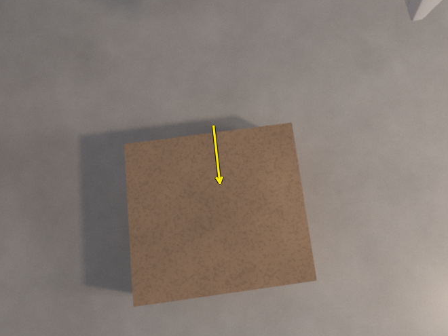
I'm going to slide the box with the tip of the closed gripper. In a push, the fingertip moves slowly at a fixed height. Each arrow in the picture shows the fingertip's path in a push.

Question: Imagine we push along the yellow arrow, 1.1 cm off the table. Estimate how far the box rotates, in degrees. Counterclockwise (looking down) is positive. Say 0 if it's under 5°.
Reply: 0
